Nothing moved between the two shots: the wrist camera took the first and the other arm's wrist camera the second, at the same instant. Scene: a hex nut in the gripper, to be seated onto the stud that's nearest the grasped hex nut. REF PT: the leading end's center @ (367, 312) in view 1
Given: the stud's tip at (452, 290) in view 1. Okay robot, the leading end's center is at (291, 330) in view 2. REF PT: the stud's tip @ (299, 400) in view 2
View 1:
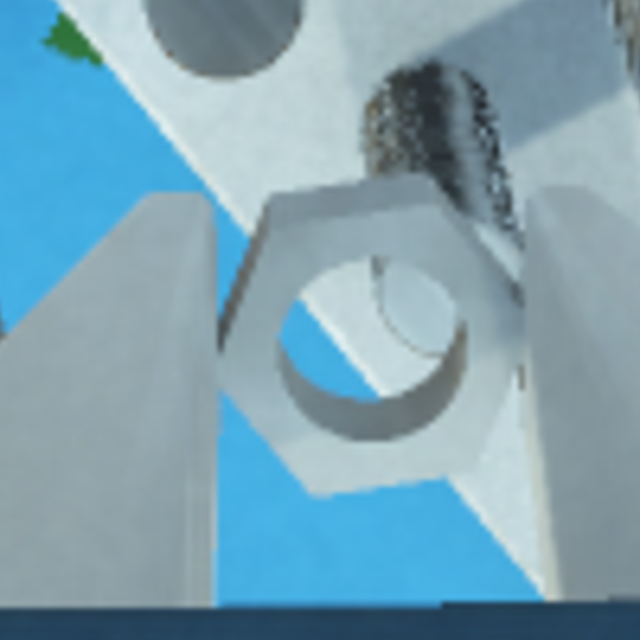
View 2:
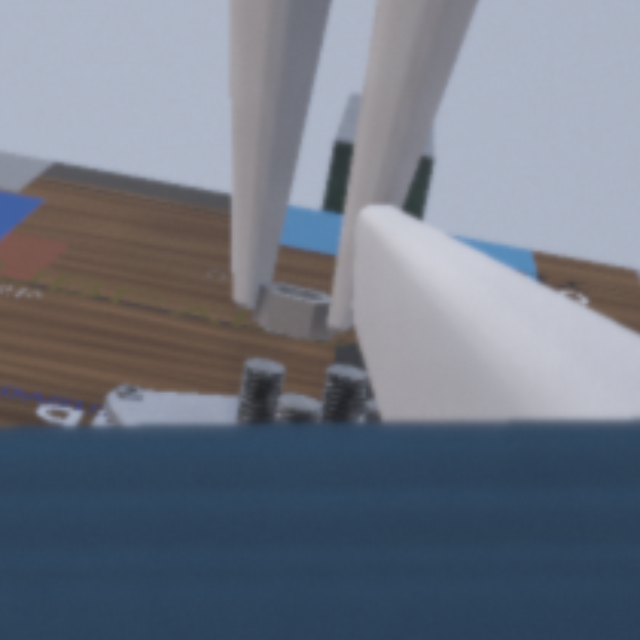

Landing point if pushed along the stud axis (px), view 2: (280, 389)
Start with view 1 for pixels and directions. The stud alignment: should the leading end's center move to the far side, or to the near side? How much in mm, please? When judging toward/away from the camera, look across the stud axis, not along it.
3.6 mm to the far side
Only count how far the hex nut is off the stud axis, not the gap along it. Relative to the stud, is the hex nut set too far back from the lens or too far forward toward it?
Too far forward toward the lens, 3.6 mm.
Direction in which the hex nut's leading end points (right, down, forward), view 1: [-0.01, -0.23, 0.97]
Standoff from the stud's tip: 11.3 mm
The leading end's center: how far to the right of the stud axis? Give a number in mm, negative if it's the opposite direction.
-4.2
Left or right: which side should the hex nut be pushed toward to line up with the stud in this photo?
right
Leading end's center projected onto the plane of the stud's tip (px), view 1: (361, 232)
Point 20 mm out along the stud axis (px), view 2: (319, 293)
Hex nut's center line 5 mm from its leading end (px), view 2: (297, 302)
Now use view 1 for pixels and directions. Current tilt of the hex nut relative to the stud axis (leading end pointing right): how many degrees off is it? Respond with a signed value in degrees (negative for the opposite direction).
-1.5
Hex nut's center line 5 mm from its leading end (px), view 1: (371, 341)
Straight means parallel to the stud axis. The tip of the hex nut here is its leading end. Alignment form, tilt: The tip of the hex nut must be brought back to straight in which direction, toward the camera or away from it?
The tip must be brought back 5.1° toward the camera.
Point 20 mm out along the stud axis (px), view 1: (473, 443)
